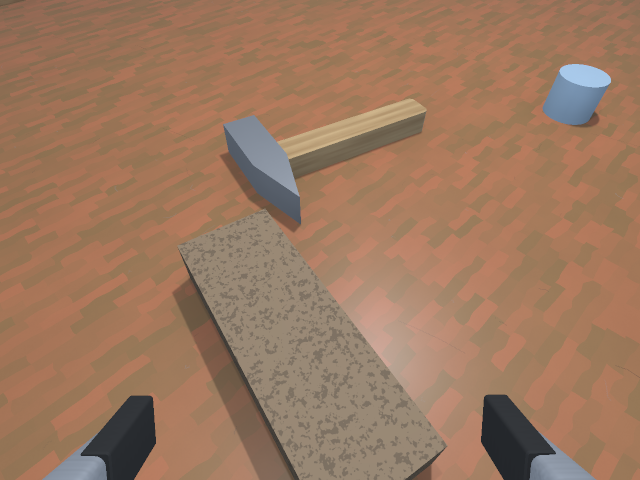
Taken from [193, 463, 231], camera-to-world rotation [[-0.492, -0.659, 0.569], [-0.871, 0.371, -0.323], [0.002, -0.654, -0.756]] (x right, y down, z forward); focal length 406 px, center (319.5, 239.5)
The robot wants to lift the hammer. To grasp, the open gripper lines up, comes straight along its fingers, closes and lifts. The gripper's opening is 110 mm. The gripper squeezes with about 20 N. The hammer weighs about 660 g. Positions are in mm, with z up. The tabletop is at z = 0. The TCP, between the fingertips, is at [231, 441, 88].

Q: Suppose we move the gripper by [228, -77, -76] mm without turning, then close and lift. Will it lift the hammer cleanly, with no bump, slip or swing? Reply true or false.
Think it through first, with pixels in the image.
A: Open fingertips: [202, 159] and [330, 159]
Their height above the table: 12 mm
Way in: clear.
The fingers overlap it by 36 mm from their tips.
Width at the pads: 61 mm
Once gripped, the pads press on it about 10° from head-on.
Weight: about 660 g
Center of mass: [270, 159]
The pads can hold that.
Answer: true
